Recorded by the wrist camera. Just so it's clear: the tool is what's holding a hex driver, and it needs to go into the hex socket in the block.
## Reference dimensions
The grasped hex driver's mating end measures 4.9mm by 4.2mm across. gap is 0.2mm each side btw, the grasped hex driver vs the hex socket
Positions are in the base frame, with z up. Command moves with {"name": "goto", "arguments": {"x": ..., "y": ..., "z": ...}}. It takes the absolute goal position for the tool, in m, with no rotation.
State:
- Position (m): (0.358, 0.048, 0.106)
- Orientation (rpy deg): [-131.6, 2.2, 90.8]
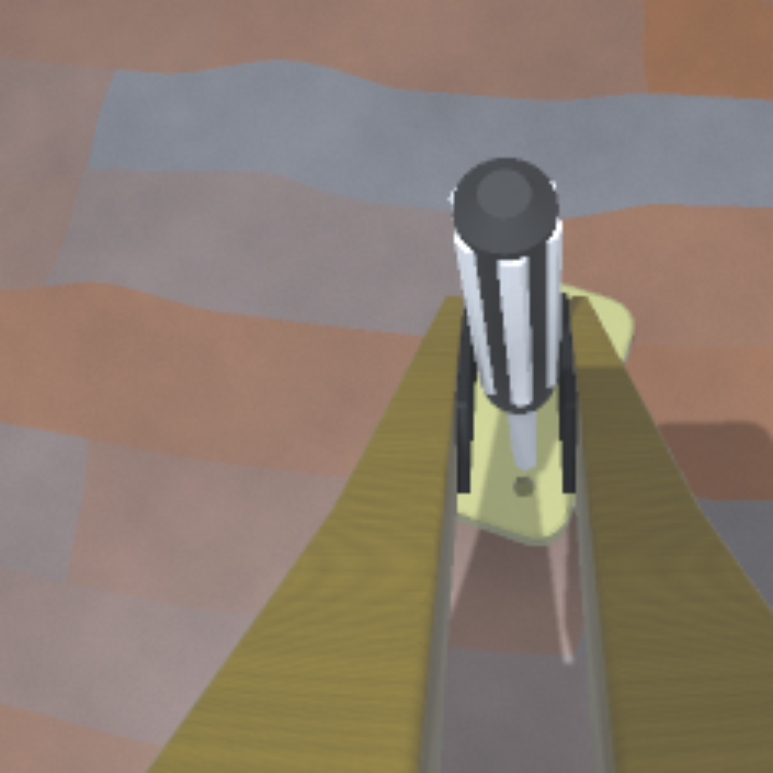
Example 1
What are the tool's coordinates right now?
(0.358, 0.048, 0.106)
